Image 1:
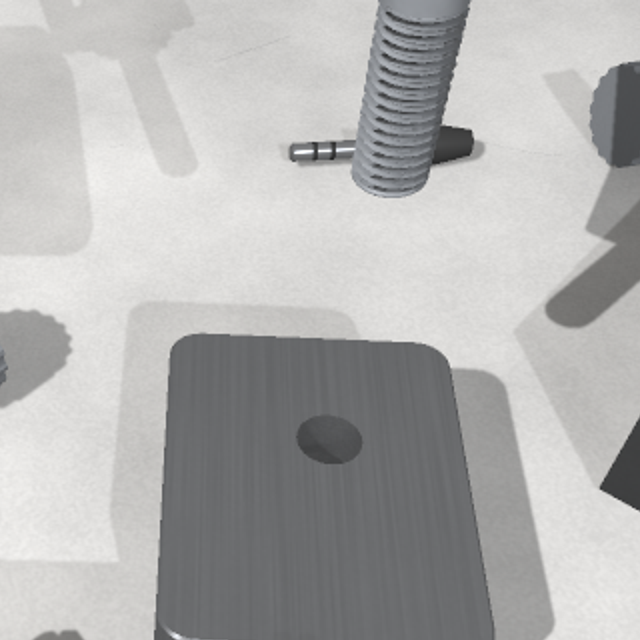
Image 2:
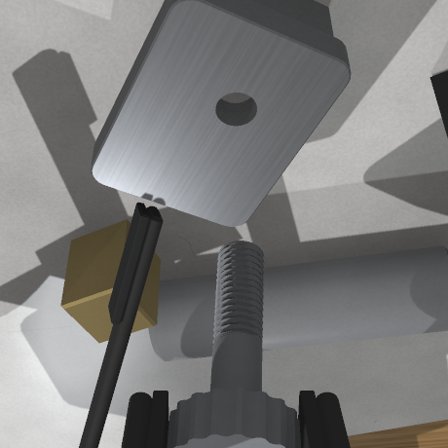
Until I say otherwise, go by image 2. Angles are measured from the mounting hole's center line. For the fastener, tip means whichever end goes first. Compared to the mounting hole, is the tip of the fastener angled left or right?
Right.
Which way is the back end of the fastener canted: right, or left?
It's canted left.
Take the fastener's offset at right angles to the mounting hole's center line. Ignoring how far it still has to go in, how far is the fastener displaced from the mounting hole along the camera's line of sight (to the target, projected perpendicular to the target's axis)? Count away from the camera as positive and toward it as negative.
-0.7 mm
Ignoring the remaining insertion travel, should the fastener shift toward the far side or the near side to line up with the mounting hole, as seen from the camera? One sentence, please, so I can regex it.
It should shift toward the far side.
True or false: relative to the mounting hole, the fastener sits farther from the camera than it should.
False
